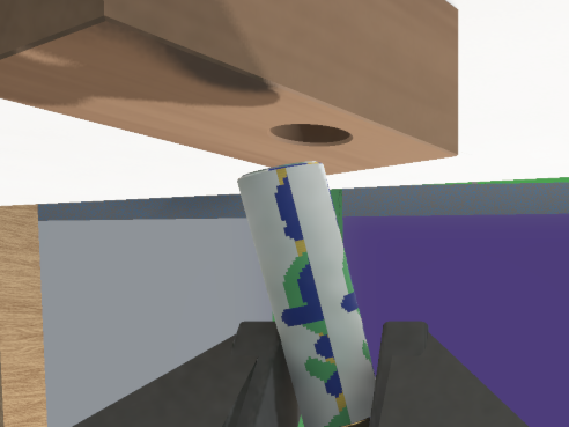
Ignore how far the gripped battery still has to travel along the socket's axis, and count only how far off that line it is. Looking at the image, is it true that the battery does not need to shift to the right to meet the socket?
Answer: No
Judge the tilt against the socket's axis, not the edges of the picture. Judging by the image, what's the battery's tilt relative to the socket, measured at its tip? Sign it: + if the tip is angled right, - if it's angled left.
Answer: -14°
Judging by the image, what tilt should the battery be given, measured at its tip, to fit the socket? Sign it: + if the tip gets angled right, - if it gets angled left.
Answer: 14°
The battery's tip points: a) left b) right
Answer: a
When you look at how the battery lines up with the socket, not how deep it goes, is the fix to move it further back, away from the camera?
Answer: Yes
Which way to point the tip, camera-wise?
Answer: Away from the camera.
